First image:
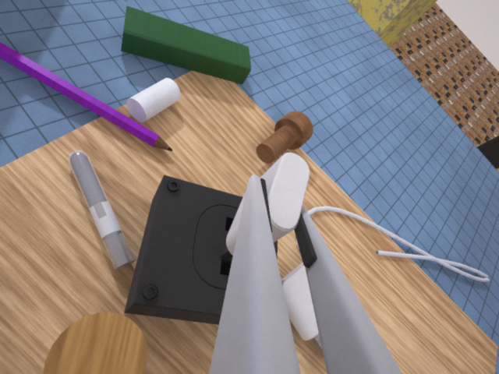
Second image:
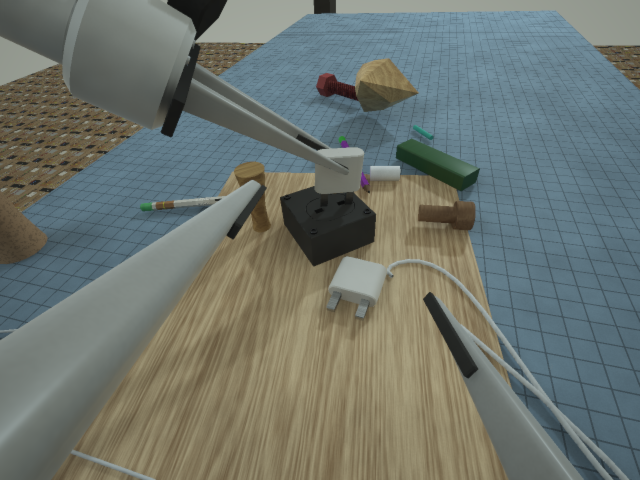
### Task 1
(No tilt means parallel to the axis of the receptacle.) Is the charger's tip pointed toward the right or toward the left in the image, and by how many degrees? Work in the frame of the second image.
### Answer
Toward the left, 5°

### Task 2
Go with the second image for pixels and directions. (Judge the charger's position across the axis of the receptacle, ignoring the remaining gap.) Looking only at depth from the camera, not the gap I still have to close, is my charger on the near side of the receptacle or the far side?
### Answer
It's on the far side.

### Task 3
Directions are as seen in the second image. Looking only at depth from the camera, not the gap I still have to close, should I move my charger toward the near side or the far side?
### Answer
Toward the near side.

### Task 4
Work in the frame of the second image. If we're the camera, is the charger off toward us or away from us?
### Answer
away from us

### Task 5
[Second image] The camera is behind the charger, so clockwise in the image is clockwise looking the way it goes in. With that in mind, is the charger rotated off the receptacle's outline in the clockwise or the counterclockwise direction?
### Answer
It's rotated off in the clockwise direction.

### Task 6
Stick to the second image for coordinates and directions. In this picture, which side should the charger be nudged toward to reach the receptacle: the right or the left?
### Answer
It should be nudged toward the left.

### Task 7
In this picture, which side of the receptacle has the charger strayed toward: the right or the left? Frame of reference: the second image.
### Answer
It has strayed toward the right.
